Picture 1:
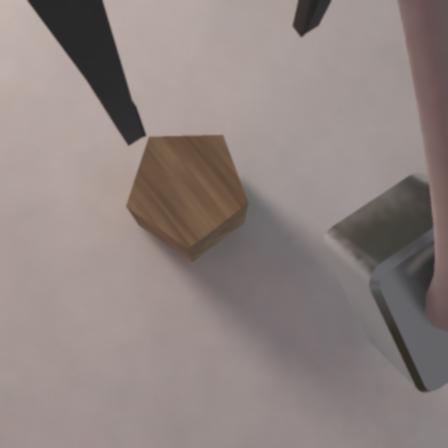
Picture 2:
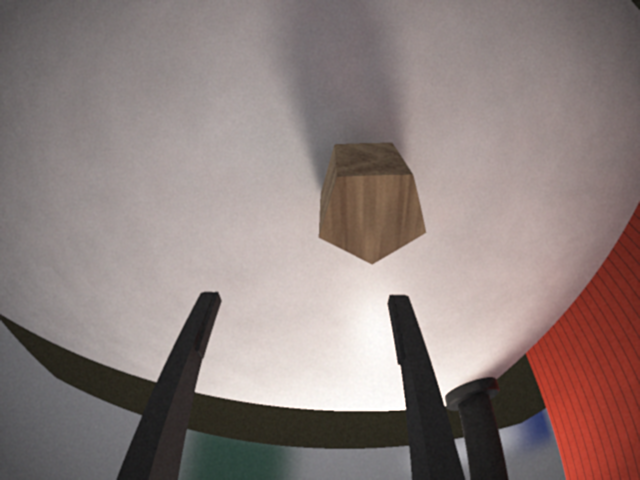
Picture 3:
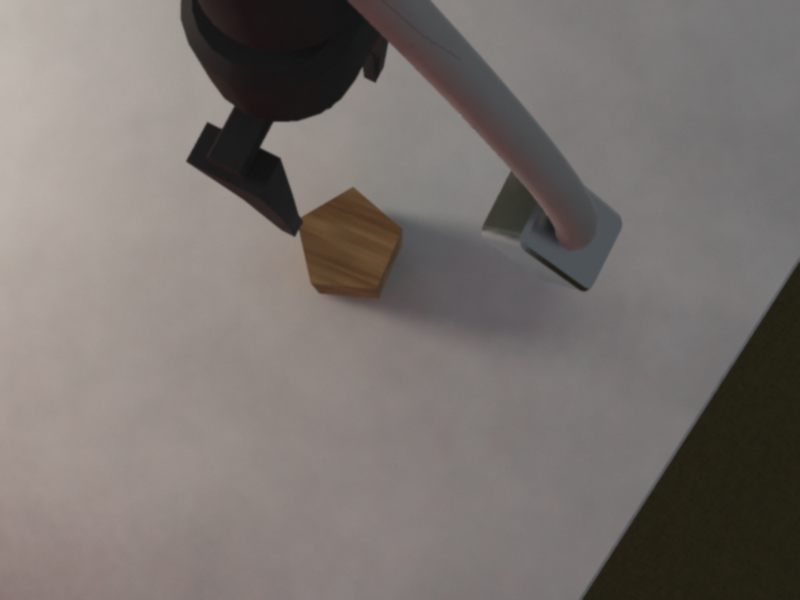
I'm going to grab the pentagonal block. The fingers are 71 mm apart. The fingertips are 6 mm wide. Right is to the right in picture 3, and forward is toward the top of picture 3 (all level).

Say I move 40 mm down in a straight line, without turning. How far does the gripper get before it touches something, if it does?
About 28 mm
